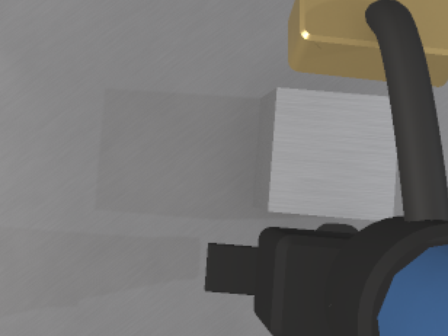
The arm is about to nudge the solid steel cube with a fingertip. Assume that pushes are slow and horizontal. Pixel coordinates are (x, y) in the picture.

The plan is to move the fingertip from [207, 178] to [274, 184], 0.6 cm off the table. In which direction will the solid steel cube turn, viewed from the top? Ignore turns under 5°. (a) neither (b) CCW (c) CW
b
